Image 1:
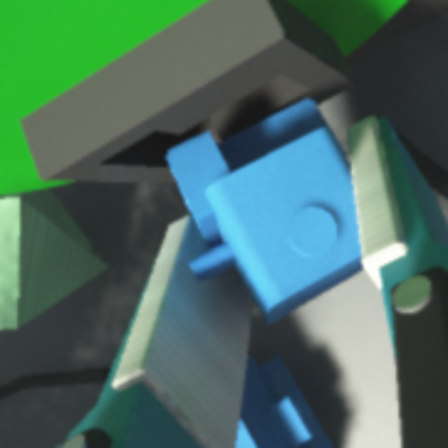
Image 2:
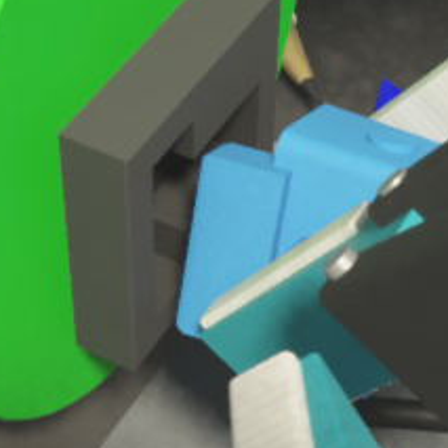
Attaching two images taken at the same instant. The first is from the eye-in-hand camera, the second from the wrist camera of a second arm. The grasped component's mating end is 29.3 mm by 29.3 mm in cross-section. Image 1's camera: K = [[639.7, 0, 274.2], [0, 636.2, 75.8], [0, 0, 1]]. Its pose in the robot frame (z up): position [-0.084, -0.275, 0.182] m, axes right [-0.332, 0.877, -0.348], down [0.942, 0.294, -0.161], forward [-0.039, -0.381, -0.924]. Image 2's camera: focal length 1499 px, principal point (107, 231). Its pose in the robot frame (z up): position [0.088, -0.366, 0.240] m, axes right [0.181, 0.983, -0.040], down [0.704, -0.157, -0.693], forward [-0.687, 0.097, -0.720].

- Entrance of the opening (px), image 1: (221, 126)
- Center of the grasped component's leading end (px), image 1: (243, 141)
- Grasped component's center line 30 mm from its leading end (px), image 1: (321, 283)
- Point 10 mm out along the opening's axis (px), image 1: (242, 174)
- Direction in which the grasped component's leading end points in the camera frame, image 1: [-0.47, -0.80, 0.37]
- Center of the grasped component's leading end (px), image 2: (224, 217)
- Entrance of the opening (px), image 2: (208, 180)
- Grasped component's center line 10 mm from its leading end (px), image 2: (281, 234)
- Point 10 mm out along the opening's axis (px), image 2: (264, 203)
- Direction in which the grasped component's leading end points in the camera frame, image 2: [-0.89, -0.27, 0.38]
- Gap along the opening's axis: 3 mm
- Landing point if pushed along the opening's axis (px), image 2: (208, 211)
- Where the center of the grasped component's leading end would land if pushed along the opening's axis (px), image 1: (237, 128)
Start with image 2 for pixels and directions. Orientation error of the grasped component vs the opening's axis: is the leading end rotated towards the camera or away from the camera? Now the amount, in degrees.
Towards, 1.4°
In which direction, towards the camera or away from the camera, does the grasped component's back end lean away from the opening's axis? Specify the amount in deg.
Away, 1.4°
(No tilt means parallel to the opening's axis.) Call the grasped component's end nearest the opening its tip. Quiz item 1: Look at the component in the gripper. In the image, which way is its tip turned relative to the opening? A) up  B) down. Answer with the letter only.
B
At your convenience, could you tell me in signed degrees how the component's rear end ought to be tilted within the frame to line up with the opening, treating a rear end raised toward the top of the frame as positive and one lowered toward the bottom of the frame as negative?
-5.6°
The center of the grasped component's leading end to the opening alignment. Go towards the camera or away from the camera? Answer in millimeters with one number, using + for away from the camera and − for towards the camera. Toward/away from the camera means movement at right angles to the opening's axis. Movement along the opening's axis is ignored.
-5
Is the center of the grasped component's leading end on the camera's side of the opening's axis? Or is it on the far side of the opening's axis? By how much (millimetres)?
Far side, 5 mm
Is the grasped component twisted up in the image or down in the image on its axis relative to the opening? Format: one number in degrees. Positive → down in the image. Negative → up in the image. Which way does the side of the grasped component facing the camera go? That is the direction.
-26.0
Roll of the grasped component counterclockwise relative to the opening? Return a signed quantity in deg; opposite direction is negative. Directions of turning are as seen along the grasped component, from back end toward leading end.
-26.0
